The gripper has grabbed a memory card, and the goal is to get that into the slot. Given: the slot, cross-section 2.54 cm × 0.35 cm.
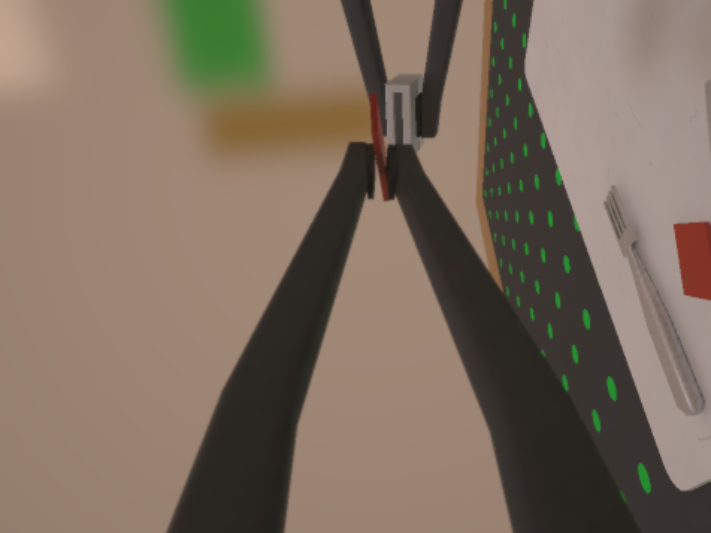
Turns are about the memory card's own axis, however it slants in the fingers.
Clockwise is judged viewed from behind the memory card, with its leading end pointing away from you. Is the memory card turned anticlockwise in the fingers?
yes
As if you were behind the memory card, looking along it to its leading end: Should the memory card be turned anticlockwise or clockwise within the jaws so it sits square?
clockwise
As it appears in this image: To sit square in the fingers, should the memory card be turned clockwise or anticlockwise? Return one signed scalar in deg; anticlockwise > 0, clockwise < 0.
-13
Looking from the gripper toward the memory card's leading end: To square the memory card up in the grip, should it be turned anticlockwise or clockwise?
clockwise
